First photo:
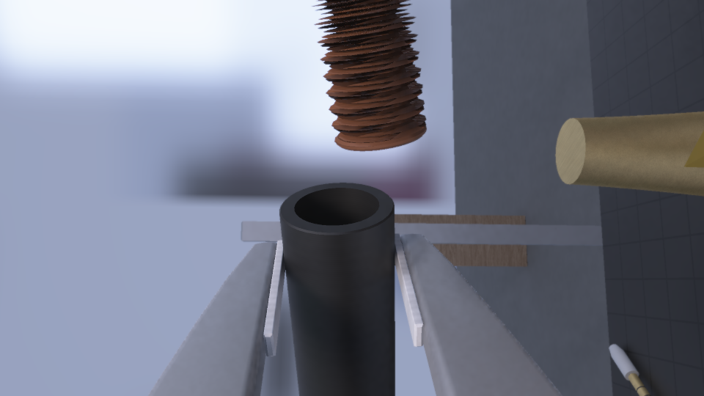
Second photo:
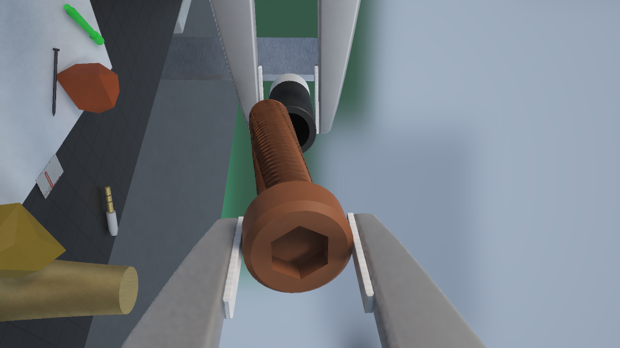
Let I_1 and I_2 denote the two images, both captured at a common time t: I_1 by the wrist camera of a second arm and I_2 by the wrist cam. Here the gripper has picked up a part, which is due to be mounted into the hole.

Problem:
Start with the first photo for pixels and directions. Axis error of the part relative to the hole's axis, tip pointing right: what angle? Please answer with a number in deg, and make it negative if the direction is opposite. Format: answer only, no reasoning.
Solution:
+7
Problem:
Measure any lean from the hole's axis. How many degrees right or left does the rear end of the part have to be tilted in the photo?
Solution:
7° right.
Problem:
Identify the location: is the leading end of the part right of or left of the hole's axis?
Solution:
Right
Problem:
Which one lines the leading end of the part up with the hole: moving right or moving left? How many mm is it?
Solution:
Left, 10.7 mm
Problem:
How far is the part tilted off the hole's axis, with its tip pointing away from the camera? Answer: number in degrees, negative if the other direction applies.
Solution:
-4
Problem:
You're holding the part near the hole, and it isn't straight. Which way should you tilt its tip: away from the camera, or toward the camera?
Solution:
away
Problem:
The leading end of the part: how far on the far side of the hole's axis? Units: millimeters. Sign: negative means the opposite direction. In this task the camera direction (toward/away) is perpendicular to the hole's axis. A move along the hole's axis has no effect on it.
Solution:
-14.0
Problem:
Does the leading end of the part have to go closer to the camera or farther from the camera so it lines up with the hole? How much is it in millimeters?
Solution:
Farther, 14.0 mm
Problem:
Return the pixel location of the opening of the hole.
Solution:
(336, 205)
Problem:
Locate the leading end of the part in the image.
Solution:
(381, 137)
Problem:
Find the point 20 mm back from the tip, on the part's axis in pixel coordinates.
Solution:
(367, 39)
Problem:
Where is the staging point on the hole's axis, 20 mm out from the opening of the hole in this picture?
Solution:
(332, 129)
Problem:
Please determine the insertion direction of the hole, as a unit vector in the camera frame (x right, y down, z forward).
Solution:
[0.04, 0.90, 0.43]
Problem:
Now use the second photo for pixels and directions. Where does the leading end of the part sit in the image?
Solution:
(268, 117)
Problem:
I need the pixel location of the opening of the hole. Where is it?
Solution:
(290, 131)
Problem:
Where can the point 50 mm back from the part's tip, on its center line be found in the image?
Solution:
(278, 158)
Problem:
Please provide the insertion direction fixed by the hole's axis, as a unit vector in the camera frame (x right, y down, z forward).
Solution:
[-0.04, -0.38, 0.92]
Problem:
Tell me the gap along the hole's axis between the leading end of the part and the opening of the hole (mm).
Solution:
22.3 mm
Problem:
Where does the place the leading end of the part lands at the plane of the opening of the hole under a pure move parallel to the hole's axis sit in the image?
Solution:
(270, 106)
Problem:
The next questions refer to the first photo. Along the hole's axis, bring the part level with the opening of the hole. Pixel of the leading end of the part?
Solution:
(382, 230)
